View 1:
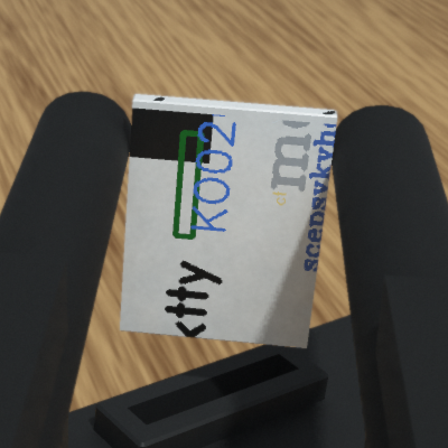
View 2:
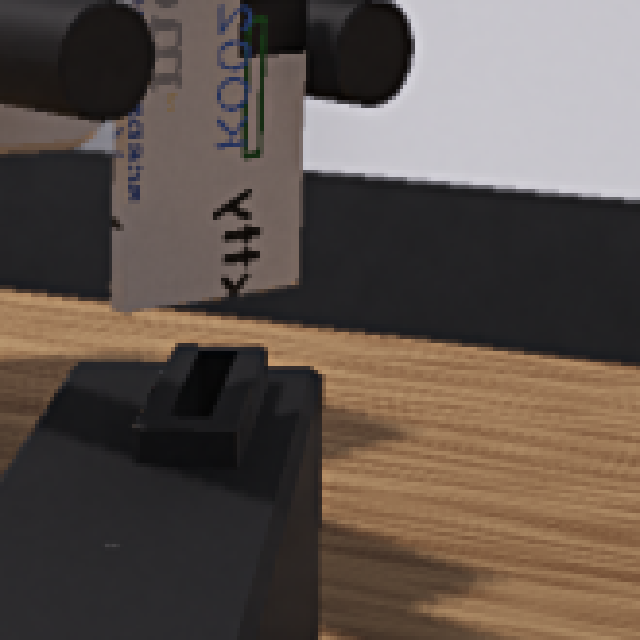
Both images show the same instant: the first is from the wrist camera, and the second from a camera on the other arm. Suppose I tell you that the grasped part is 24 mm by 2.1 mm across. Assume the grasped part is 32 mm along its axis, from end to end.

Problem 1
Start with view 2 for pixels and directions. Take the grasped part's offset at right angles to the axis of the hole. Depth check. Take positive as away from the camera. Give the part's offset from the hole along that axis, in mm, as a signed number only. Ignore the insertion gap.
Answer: +1.7
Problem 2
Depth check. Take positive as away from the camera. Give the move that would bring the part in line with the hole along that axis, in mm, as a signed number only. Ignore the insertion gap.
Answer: -1.7
